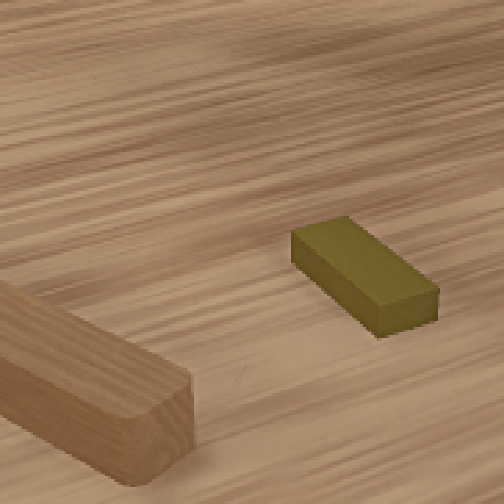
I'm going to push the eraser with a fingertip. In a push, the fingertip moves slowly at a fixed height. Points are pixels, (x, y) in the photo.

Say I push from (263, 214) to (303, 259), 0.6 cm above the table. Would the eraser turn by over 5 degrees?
Yes.
